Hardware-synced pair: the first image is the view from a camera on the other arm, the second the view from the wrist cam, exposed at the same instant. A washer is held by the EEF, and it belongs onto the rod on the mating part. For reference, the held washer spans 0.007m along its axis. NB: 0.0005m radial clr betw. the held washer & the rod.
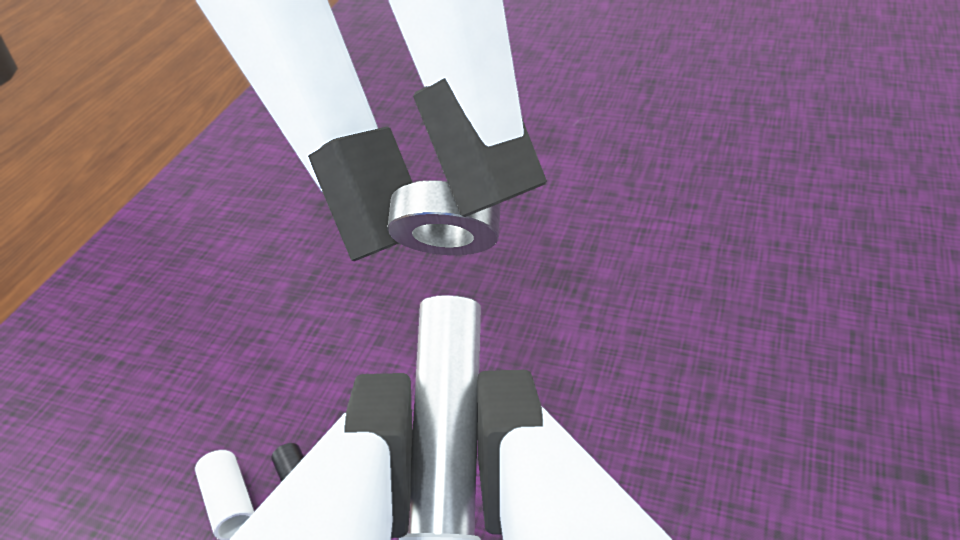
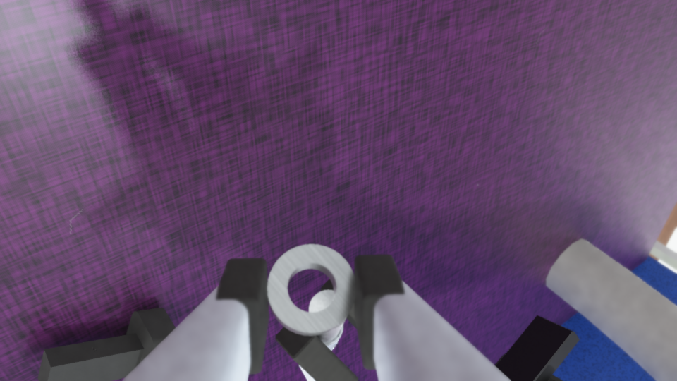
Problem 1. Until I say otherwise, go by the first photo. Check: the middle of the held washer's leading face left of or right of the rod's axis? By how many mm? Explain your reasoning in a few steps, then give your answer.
Leading end at (443, 236), rod at (450, 306)
Gap along the axis ≈ 16.2 mm
Pushed straight on, it lands at (439, 315)
Its miss has a component of 10.9 px left
Scale that way ≈ 5.44 px/mm
Offset = 10.9 / 5.44 = 2.0 mm
Answer: Left, 2.0 mm
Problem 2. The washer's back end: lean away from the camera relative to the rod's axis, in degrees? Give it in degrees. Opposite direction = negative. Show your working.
Leading end at (443, 236)
10 mm back along its center line: (447, 189)
If it were straight, that would be at (445, 190)
The difference has a component of 0.9 px closer to the camera
At about 2.32 px/mm, that's 0.9 / 2.32 = 0.4 mm
Its back end leans asin(0.4 / 10) = 2° that way, so its leading end points farther from the camera
Answer: -2
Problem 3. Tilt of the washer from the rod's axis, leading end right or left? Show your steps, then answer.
Leading end at (443, 236)
10 mm back along its center line: (447, 189)
If it were straight, that would be at (445, 190)
The difference has a component of 1.9 px right
At about 5.03 px/mm, that's 1.9 / 5.03 = 0.4 mm
Its back end leans asin(0.4 / 10) = 2° that way, so its leading end points left
Answer: Left
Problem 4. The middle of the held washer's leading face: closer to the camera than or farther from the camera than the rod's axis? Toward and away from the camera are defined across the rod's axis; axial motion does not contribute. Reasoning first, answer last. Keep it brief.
Leading end at (443, 236), rod at (450, 306)
Gap along the axis ≈ 16.2 mm
Pushed straight on, it lands at (439, 315)
Its miss has a component of 9.1 px farther from the camera
Scale that way ≈ 1.74 px/mm
Offset = 9.1 / 1.74 = 5.2 mm
Answer: Farther
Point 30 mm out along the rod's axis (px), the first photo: (456, 160)
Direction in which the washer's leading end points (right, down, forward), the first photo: [-0.07, 0.94, -0.33]
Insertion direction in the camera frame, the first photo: [-0.03, 0.93, -0.37]
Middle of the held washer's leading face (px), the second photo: (310, 292)
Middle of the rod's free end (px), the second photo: (328, 309)
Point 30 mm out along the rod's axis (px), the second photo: (333, 290)
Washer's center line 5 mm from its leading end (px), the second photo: (311, 288)
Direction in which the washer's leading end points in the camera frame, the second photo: [-0.11, 0.34, 0.93]
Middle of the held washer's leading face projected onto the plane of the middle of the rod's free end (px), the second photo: (309, 302)
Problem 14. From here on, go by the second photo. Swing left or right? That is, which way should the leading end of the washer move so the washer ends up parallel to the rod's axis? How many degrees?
Right, 3°
